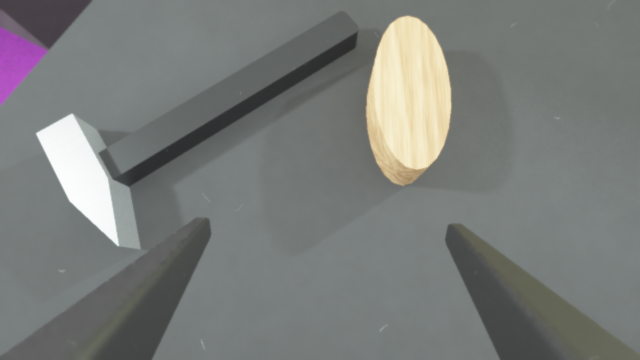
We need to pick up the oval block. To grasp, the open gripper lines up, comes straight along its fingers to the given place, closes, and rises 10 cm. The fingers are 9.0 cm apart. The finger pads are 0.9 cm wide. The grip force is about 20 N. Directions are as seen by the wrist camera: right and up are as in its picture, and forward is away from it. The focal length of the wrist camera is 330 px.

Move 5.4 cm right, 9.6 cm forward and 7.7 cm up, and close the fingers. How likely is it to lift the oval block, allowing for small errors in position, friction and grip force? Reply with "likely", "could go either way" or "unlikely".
likely

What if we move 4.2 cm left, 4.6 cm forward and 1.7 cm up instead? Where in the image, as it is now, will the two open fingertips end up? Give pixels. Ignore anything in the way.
[159, 181] and [331, 185]

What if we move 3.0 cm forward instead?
[231, 217] and [421, 222]

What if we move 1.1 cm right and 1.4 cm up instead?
[239, 190] and [475, 195]
